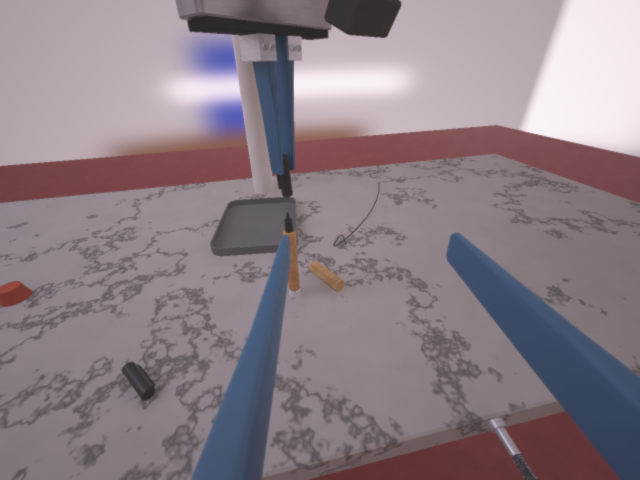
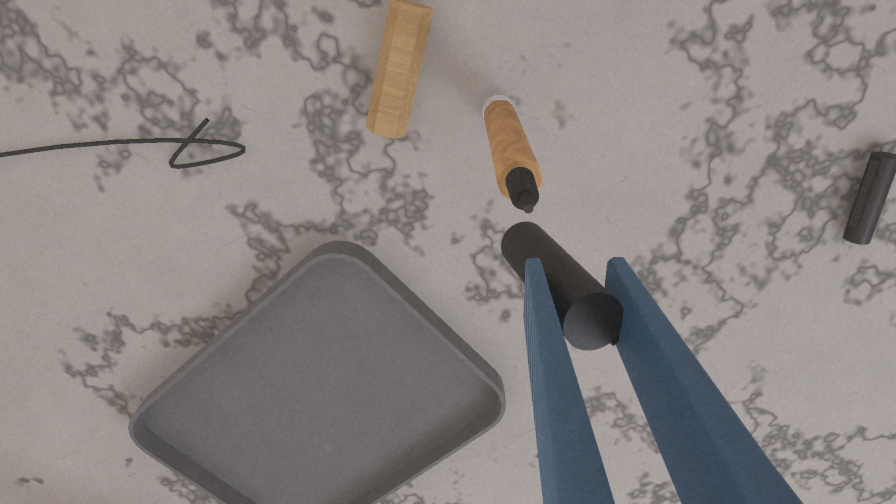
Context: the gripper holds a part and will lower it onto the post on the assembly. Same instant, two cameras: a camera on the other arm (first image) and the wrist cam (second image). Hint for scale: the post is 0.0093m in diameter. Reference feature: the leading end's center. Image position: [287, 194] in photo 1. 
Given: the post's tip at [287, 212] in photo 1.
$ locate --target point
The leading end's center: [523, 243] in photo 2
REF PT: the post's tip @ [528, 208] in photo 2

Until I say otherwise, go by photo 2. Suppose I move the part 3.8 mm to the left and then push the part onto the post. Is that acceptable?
Not yet. That move goes the wrong way. Tilt the part's tail end 12° to the left and 2° away from the viewer, pivoting on its leading end. Shift the part 3.8 mm to the right. Then push it straight on.
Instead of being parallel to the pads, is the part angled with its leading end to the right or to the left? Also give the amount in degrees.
11° left
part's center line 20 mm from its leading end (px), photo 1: [285, 177]
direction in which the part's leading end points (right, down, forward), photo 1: [0.07, 0.73, 0.68]
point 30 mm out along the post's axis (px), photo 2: [543, 257]
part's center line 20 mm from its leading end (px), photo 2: [550, 273]
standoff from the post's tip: 19.9 mm
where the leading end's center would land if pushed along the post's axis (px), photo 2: [515, 212]
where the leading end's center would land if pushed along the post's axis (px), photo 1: [289, 211]
